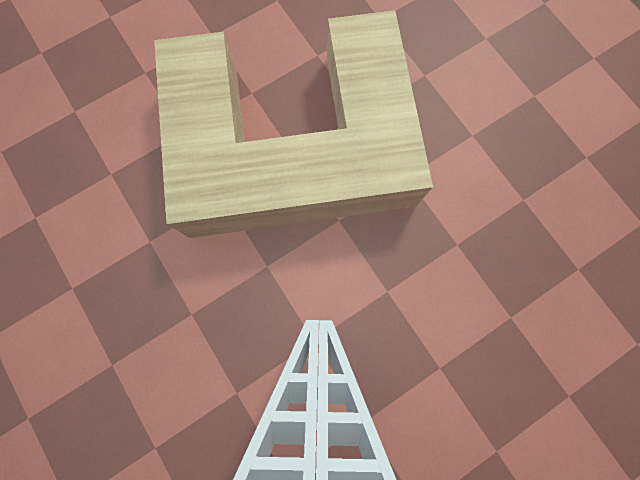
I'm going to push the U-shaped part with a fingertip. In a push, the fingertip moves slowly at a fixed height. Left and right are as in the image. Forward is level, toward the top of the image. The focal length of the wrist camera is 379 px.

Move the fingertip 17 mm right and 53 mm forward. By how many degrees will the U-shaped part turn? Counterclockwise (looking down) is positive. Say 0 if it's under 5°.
14
